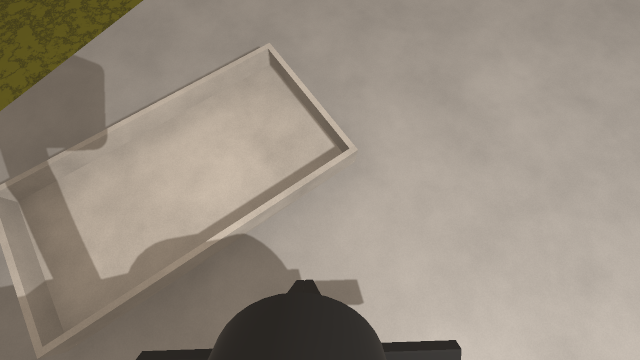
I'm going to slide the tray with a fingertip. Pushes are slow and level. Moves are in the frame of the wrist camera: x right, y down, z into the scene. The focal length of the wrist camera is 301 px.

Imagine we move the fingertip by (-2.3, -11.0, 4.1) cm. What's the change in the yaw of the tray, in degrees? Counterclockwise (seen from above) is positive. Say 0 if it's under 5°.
29

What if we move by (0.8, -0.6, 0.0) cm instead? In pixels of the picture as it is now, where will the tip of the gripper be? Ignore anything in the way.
(319, 276)

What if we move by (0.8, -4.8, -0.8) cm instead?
(318, 204)

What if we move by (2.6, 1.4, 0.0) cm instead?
(350, 309)

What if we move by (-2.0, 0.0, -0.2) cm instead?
(270, 287)
